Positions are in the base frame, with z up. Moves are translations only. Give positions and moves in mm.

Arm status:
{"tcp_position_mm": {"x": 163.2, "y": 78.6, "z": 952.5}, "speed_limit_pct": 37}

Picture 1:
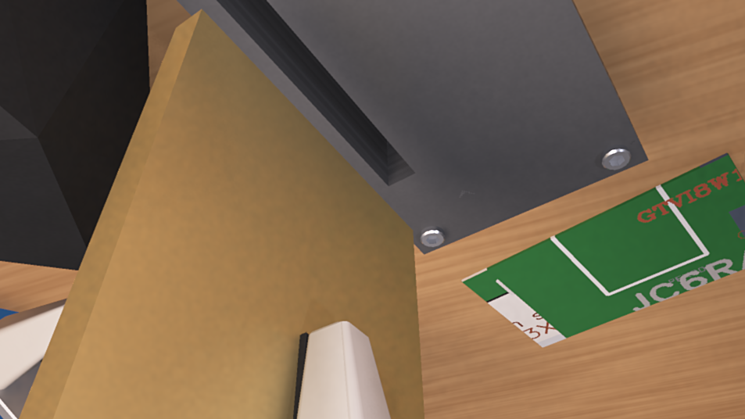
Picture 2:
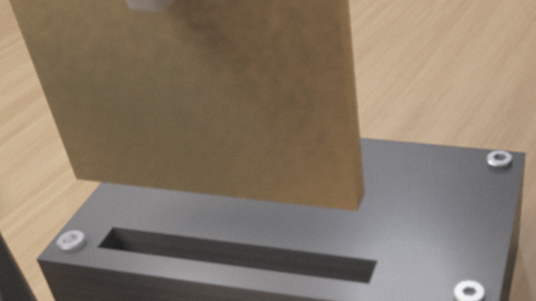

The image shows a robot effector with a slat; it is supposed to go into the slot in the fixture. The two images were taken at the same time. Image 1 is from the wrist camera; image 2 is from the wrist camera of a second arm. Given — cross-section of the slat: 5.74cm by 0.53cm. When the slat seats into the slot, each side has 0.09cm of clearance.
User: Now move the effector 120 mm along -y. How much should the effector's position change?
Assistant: {"x": 0.0, "y": -120.0, "z": 0.0}
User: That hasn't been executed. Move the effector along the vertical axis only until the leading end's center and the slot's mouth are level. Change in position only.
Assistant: {"x": 0.0, "y": 0.0, "z": -17.0}
